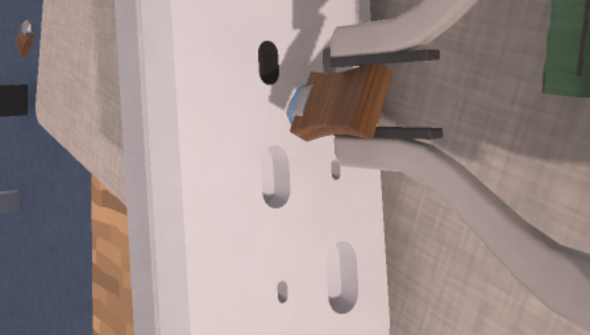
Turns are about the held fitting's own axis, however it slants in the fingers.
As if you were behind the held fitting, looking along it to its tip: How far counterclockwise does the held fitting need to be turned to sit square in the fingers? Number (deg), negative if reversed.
30

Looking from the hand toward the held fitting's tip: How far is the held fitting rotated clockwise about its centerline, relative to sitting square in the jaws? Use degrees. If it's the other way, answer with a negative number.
30

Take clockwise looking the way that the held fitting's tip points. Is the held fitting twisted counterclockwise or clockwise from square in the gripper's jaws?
clockwise

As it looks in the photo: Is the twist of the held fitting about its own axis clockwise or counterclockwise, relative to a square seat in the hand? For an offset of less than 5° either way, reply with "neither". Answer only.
clockwise
